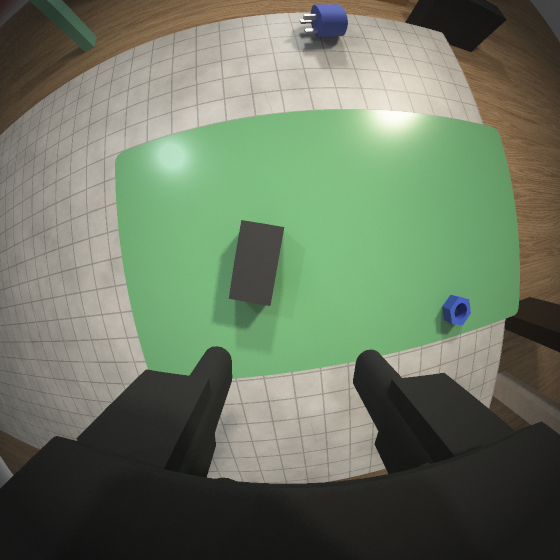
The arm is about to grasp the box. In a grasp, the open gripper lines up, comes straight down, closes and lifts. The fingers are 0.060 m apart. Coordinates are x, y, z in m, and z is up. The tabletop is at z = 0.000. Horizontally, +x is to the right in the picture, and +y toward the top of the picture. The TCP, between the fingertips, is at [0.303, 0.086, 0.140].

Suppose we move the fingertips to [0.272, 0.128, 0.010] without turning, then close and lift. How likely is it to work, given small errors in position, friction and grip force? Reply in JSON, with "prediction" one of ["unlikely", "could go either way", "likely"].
{"prediction": "likely"}

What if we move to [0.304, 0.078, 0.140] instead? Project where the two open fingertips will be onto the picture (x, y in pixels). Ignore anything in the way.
[236, 382] and [354, 383]

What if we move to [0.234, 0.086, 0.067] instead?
[165, 321] and [237, 326]

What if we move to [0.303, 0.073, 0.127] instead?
[238, 378] and [344, 380]

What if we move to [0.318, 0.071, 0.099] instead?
[267, 360] and [355, 361]
